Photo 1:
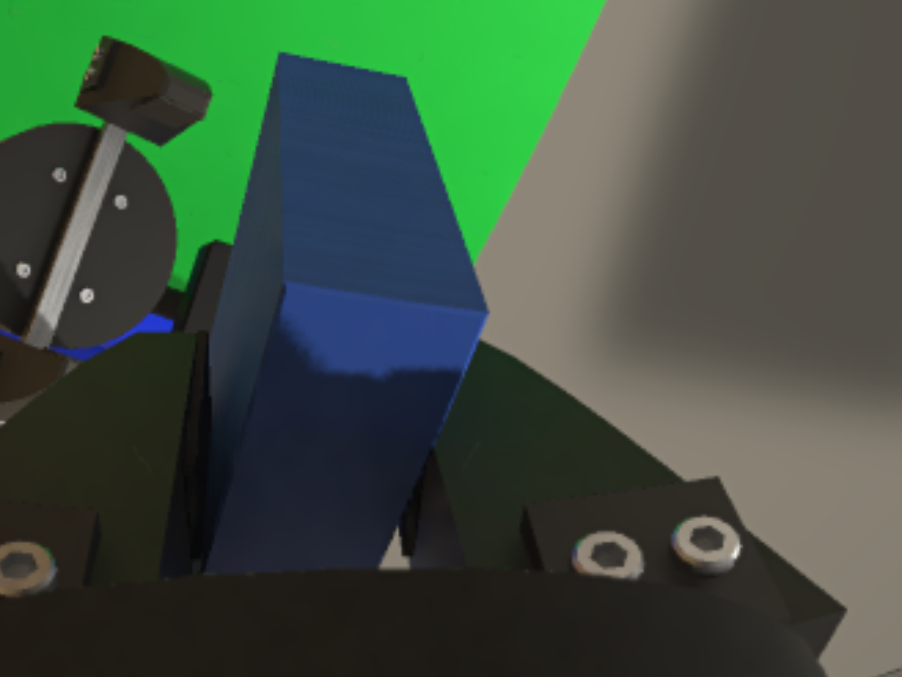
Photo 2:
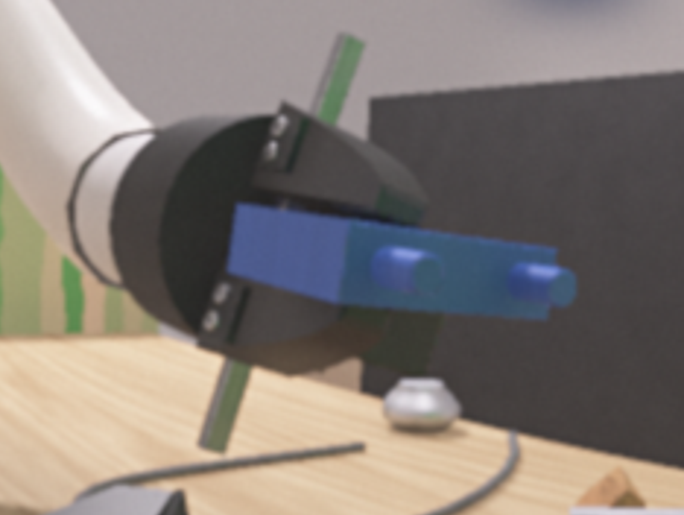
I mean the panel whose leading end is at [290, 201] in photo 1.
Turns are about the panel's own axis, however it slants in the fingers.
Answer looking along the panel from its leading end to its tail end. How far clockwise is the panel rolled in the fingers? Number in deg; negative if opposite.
-12.4
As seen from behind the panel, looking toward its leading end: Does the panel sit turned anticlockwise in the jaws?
No
